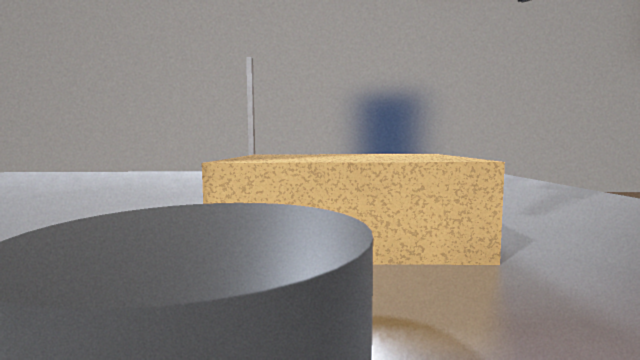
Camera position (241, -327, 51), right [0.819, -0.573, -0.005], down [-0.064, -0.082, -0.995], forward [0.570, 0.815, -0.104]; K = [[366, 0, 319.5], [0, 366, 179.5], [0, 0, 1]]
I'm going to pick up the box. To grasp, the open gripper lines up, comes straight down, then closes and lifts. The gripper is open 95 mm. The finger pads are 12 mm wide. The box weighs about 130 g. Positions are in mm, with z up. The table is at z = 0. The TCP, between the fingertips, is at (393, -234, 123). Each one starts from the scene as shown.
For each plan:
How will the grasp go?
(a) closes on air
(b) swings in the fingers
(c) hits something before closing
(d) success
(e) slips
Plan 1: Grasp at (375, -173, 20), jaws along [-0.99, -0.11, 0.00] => c
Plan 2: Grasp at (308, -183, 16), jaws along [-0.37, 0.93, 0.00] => e
